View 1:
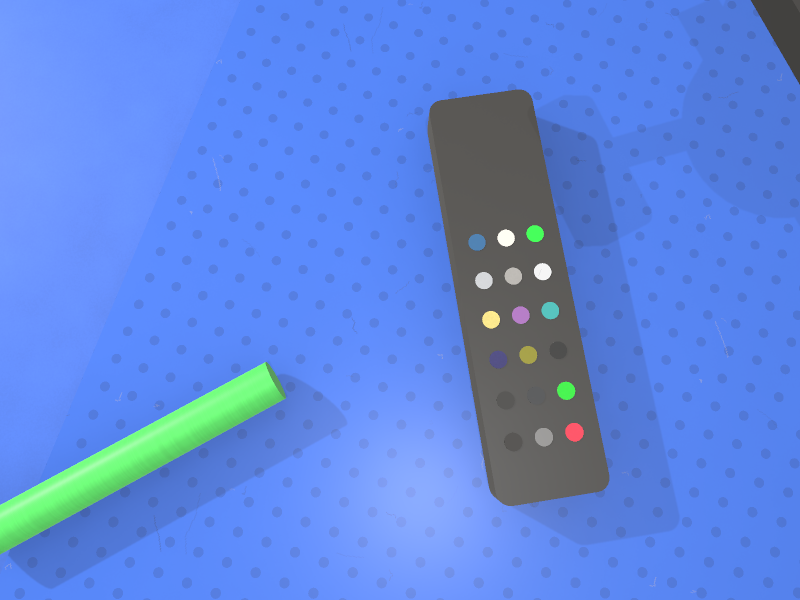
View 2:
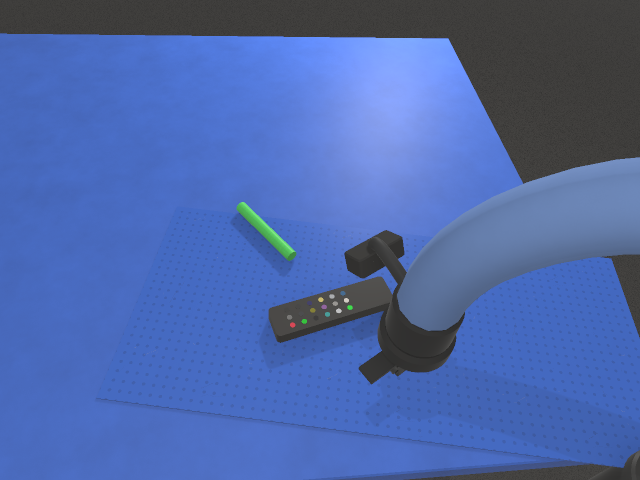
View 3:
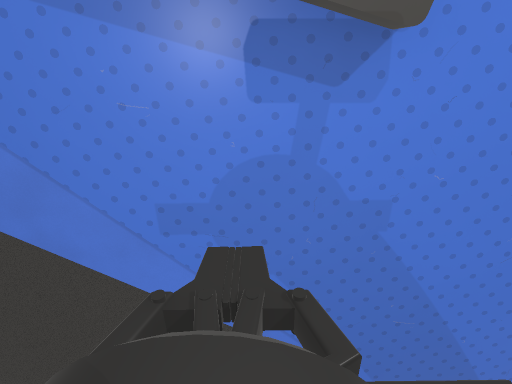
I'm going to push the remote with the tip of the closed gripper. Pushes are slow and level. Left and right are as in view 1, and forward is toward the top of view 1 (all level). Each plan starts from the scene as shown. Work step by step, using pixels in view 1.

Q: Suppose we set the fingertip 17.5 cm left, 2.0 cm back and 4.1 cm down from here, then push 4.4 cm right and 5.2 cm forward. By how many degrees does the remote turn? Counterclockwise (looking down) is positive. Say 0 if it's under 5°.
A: Center of mass: (511, 290)
Path: (373, 215) to (475, 100)
Looking along the push, its line passes 6.4 cm left of the center of mass.
Pushing on the left turns it clockwise.
Answer: -16

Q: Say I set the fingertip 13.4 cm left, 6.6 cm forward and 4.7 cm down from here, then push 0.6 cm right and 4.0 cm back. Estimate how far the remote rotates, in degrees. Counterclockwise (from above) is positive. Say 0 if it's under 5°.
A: Center of mass: (511, 290)
Path: (467, 36) to (483, 120)
Looking along the push, its line passes 0.3 cm left of the center of mass.
That leaves almost no lever to turn it.
Answer: 0
